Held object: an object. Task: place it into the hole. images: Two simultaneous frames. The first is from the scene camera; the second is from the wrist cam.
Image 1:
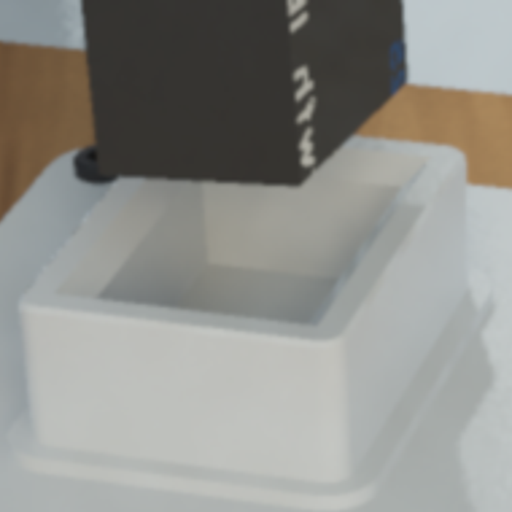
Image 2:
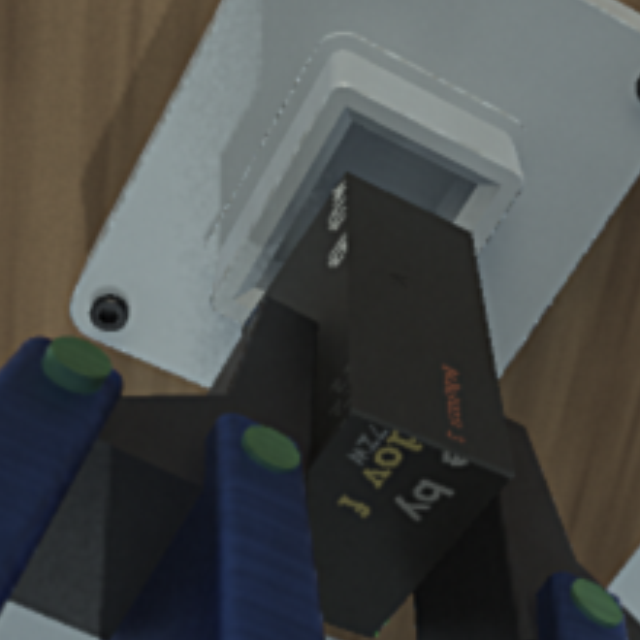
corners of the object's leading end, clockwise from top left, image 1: (99, 177), (217, 75), (409, 84), (302, 188)
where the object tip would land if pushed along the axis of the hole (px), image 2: (354, 247)

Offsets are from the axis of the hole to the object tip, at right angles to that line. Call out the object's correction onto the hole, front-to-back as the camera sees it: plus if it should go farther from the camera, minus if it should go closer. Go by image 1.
-0.6 mm

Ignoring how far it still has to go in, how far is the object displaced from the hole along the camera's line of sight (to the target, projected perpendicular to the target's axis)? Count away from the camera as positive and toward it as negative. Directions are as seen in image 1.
+0.6 mm

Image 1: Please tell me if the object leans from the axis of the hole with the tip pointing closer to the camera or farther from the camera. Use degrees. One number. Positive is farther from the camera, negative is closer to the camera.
-7

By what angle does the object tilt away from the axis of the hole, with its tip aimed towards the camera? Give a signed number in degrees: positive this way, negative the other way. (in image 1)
7
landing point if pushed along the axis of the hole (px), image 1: (263, 218)
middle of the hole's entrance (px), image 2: (365, 243)
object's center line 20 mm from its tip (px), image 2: (358, 392)
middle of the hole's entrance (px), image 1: (248, 223)
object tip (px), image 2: (355, 278)
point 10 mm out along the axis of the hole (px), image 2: (366, 283)
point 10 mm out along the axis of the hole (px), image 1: (240, 110)
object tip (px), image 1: (257, 129)
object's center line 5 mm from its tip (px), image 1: (252, 69)
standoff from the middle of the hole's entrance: 7.9 mm

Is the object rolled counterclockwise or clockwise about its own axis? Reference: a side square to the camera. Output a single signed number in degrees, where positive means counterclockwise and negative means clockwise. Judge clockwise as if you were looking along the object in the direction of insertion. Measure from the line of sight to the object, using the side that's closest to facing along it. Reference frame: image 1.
-23

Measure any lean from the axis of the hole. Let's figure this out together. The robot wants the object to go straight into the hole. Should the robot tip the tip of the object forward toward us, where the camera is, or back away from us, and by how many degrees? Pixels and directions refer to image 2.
Back away from us, 7 degrees.

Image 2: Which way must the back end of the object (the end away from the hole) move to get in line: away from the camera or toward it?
Toward it
